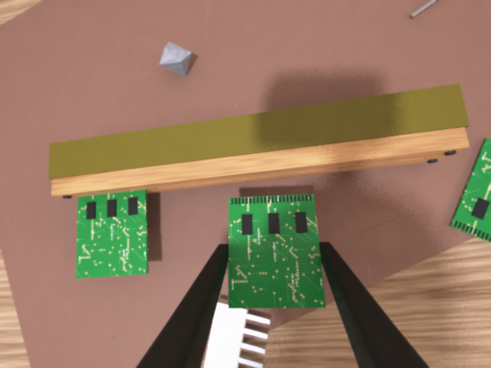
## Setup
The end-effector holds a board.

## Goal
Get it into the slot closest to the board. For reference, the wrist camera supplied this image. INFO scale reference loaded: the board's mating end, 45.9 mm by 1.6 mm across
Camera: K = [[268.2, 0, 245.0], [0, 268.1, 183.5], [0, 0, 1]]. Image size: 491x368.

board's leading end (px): [270, 196]
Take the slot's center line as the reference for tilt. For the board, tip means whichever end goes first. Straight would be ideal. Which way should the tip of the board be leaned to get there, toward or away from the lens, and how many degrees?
Toward the lens, 10.6°
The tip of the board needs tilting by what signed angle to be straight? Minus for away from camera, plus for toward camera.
+10.6°
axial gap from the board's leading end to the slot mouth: 12 mm
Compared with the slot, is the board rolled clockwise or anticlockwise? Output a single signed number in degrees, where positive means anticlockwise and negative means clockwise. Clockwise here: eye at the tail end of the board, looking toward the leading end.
-3.5
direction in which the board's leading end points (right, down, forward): [-0.02, -0.94, 0.34]
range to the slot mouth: 15.5 cm
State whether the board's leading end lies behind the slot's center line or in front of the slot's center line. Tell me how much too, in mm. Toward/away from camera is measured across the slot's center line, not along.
Hard to tell from this view: somewhere between 14 mm in front and 1 mm in front. A closer look or another angle would help.
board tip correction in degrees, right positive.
-2.5
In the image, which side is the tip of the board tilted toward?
Right
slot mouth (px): [281, 174]
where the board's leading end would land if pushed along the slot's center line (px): [268, 173]
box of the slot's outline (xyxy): [241, 169, 323, 179]
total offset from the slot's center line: 9 mm
